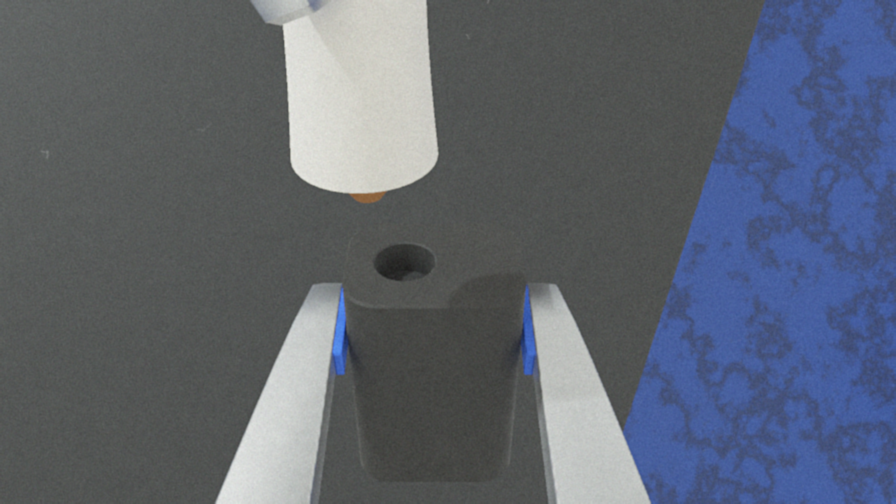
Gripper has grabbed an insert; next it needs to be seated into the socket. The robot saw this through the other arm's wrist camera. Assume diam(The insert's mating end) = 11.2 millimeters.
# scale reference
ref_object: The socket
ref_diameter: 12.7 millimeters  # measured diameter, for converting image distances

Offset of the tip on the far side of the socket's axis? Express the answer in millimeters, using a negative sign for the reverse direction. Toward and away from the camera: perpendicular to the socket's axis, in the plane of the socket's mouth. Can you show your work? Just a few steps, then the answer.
Tip at x=367, y=195, socket at x=404, y=260
Gap along the axis ≈ 27.9 mm
Pushed straight in, it lands at x=376, y=320
Its miss has a component of 58.1 px closer to the camera
Scale that way ≈ 3.26 px/mm
Offset = 58.1 / 3.26 = 17.8 mm
Final answer: -17.8
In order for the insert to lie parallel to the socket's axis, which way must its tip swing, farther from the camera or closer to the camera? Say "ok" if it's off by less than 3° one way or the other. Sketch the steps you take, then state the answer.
If it were straight, the insert would be seen about 57° from end-on
It's seen about 57° from end-on
Its tail end leans 57 - 57 = 0°
Final answer: ok
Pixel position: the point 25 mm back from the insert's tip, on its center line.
x=357, y=47
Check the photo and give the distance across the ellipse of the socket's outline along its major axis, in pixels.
61 px
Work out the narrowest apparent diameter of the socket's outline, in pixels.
37 px
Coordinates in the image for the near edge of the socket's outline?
x=406, y=280
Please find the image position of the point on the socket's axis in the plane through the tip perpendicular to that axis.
x=400, y=141
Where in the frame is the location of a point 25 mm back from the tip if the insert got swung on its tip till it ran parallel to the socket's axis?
x=357, y=47
